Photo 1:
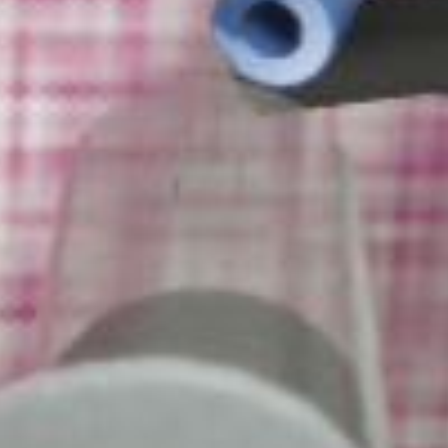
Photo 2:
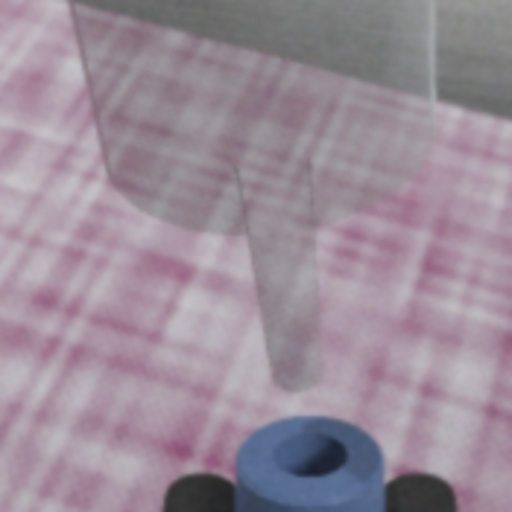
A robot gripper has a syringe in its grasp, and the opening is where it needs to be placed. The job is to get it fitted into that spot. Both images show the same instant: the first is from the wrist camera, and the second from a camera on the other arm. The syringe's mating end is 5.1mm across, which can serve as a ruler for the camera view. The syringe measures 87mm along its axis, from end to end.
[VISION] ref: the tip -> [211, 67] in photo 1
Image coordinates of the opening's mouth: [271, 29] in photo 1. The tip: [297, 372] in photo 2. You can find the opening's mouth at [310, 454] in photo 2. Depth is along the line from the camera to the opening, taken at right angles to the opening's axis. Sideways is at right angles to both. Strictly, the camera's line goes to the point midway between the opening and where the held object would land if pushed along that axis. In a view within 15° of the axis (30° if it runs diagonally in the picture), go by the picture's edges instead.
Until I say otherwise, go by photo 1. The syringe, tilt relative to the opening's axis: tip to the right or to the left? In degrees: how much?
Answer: Left, 14 degrees

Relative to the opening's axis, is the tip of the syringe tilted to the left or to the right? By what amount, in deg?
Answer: Left, 14 degrees

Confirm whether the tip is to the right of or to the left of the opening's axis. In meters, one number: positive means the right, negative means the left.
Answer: -0.0026

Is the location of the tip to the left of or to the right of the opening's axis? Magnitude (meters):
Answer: Left, 0.0026 m

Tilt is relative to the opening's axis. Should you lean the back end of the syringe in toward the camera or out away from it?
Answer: away

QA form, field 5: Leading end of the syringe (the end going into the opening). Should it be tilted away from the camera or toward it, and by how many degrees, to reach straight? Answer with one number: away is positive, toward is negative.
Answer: -8°

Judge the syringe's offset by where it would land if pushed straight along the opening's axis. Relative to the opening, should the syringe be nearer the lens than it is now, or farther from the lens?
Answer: Nearer

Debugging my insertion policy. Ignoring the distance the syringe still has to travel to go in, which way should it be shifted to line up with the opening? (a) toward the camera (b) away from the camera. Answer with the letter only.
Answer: a
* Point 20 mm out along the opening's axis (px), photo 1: [204, 139]
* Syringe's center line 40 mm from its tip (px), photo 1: [205, 353]
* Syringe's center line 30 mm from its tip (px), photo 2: [258, 39]
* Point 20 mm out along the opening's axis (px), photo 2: [310, 209]
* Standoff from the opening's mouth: 0.0043 m
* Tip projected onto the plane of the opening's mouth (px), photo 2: [297, 419]
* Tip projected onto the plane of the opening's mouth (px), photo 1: [225, 45]

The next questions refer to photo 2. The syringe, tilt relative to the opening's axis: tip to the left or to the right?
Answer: Right
